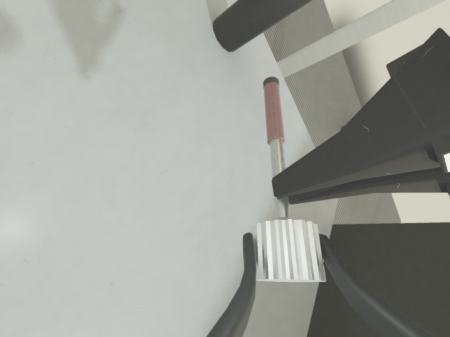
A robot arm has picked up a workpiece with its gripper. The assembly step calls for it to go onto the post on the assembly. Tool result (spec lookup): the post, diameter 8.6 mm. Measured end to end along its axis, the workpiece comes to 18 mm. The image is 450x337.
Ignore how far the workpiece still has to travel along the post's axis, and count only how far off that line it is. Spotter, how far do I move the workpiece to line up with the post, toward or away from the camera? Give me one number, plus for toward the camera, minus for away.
-48.9 mm
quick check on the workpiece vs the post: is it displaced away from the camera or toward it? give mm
toward the camera, 48.9 mm
